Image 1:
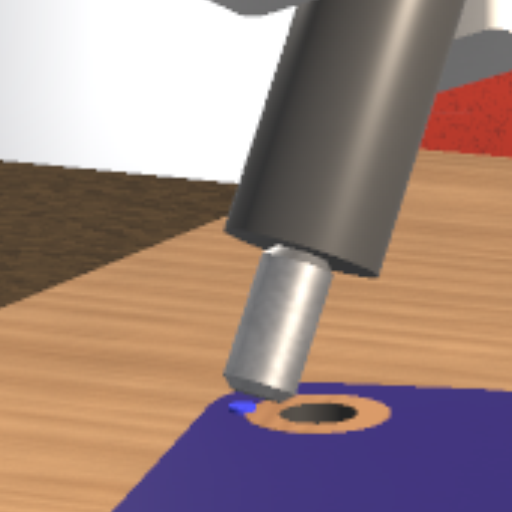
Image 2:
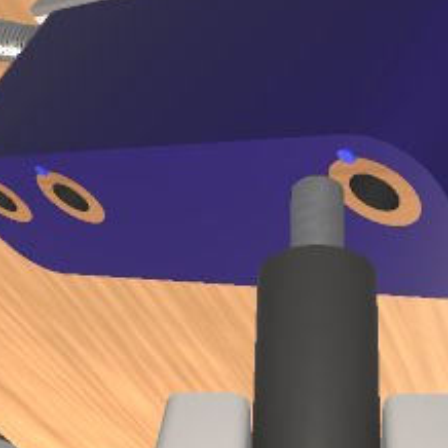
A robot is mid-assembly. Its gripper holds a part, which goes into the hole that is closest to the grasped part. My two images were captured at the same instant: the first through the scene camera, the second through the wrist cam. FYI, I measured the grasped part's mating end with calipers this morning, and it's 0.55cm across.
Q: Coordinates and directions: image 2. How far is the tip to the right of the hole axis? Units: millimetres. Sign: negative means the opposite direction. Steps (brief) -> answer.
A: Tip at [317, 185], hole at [374, 192]
Gap along the axis ≈ 2.3 mm
Pushed straight in, it lands at [327, 168]
Its miss has a component of 52.7 px left
Scale that way ≈ 9.52 px/mm
Offset = 52.7 / 9.52 = 5.5 mm
Final answer: -5.5

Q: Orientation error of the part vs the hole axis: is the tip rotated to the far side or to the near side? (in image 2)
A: Far side
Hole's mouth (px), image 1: [318, 413]
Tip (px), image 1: [255, 395]
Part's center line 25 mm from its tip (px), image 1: [358, 76]
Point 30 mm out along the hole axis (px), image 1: [319, 19]
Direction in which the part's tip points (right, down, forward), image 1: [-0.27, 0.94, -0.20]
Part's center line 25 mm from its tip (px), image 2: [316, 405]
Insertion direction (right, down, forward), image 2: [0.43, -0.82, 0.37]
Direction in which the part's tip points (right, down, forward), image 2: [0.00, -0.91, 0.42]
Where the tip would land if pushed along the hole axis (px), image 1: [255, 426]

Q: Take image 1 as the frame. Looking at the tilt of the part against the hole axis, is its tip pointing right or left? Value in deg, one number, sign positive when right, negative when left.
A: -17

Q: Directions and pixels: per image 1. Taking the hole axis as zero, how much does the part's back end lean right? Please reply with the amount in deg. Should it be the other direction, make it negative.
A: 17
